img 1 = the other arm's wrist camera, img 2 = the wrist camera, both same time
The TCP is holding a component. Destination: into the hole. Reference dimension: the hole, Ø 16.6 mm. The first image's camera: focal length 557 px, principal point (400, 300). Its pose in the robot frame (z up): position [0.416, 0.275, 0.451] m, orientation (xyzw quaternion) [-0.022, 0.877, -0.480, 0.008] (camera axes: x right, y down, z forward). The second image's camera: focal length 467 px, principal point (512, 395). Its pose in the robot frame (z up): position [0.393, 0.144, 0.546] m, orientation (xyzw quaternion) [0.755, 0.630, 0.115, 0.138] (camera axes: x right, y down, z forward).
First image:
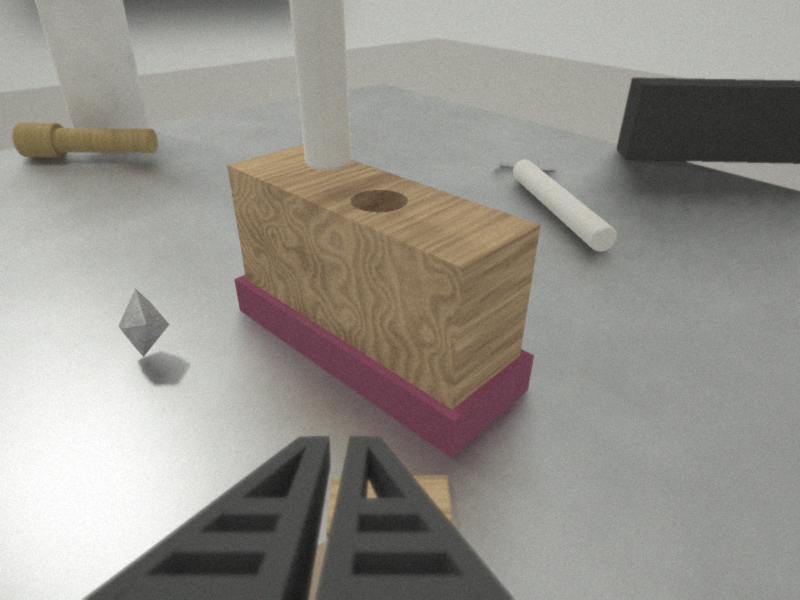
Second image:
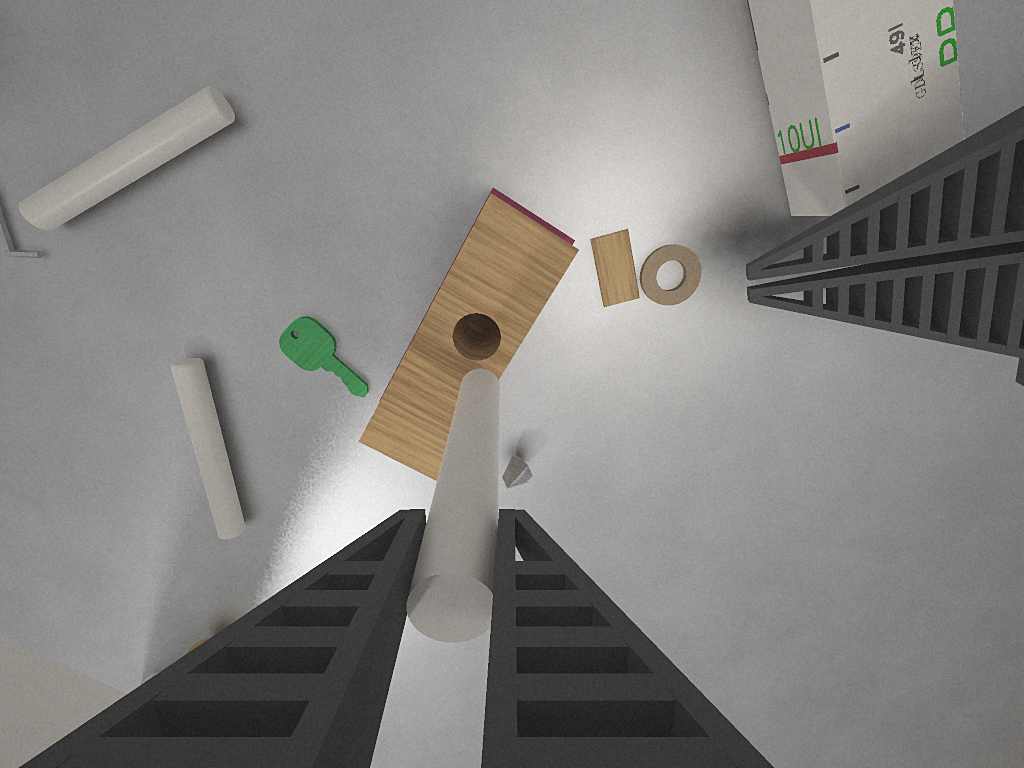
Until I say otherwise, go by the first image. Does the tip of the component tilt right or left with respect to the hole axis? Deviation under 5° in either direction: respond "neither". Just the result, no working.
neither

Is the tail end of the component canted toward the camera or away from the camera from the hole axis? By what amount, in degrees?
1° toward

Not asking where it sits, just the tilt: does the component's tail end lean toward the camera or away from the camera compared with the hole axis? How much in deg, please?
1° toward

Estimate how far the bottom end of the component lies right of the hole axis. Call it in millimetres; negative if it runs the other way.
-14

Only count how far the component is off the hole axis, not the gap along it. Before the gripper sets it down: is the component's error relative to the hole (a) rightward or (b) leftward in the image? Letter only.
b

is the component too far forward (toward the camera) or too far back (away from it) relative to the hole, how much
too far back, 3 mm

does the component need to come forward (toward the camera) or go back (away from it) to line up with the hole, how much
forward, 3 mm
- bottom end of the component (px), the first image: (328, 162)
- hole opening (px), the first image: (379, 200)
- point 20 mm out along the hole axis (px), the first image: (378, 130)
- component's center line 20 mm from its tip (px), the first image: (323, 88)
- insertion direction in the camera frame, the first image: [-0.01, 0.84, 0.54]
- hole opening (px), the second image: (476, 337)
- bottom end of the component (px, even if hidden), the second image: (480, 386)
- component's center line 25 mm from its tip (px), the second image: (476, 415)
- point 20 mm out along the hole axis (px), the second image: (472, 352)
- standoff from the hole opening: 11 mm
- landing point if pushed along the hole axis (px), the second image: (482, 376)
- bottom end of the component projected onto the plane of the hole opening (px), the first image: (330, 198)
